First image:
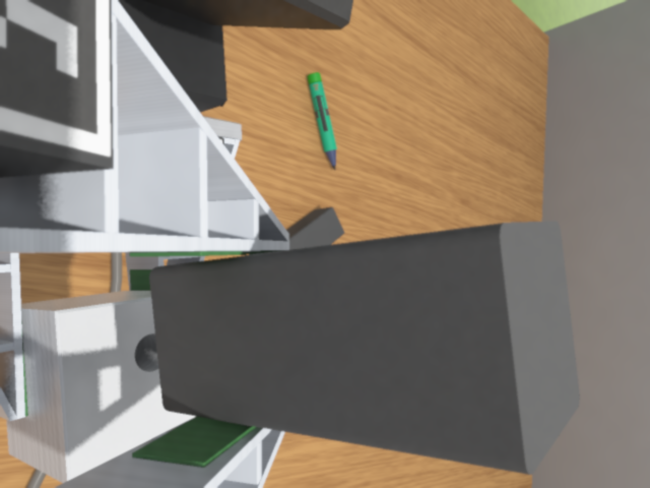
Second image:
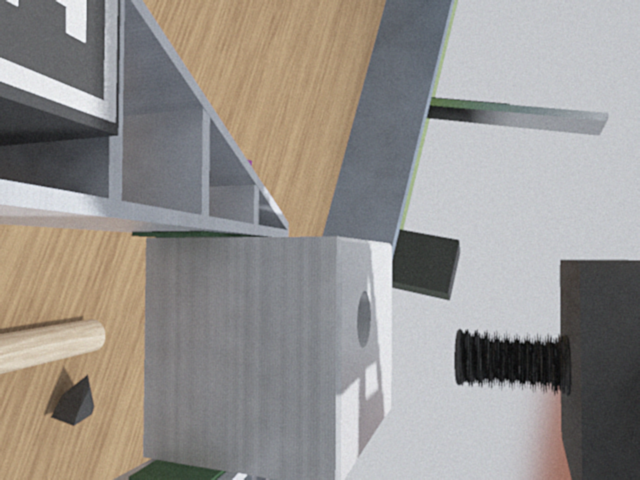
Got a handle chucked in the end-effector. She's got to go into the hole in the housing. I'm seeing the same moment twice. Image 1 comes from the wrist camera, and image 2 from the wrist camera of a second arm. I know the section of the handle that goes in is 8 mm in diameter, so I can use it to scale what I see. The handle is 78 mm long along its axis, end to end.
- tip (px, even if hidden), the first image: (174,327)
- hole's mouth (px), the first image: (151,352)
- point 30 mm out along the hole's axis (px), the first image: (234,364)
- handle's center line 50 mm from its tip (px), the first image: (361,328)
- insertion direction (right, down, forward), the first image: [-0.79, 0.04, 0.62]
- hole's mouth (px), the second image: (364,319)
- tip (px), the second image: (457,356)
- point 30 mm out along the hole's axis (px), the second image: (568,329)
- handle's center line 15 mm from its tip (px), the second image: (579,366)
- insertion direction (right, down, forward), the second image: [-0.95, 0.00, 0.33]
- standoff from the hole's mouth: 15.1 mm
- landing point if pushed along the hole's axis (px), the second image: (351,349)
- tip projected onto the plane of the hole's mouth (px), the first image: (136,324)
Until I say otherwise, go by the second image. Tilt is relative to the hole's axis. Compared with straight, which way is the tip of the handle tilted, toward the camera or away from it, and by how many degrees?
Away from the camera, 3°
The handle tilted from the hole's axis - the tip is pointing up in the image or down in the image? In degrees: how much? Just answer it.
0 deg
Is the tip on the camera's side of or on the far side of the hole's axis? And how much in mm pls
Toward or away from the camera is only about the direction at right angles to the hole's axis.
camera's side, 6.9 mm
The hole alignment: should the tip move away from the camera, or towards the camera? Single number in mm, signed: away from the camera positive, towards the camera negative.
6.9
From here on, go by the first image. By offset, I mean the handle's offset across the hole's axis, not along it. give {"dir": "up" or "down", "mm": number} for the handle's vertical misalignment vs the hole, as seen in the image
{"dir": "up", "mm": 6.2}
